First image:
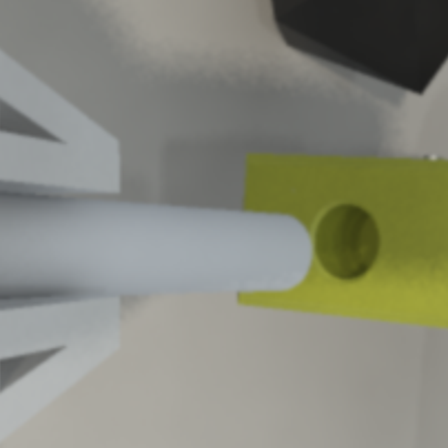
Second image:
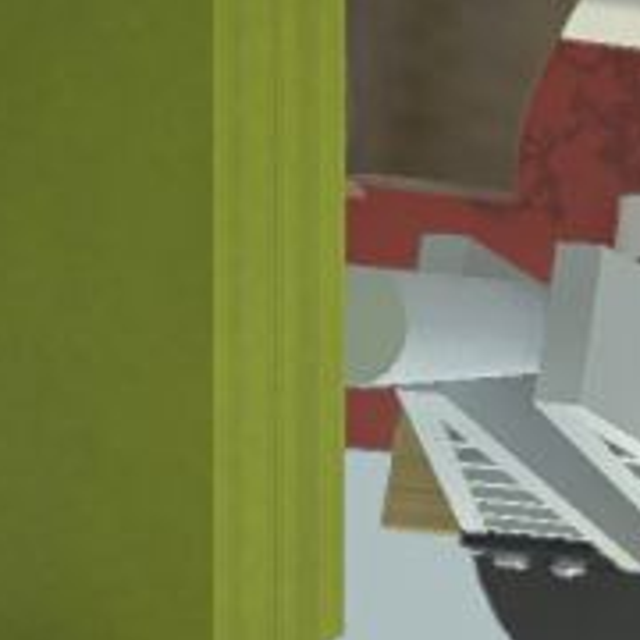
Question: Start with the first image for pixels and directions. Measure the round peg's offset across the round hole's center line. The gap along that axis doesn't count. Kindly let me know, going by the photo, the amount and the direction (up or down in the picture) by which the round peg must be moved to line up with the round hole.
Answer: Up, 1.3 mm
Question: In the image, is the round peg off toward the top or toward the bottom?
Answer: Bottom
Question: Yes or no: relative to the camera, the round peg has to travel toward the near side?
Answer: No
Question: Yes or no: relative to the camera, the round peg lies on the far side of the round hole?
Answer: No
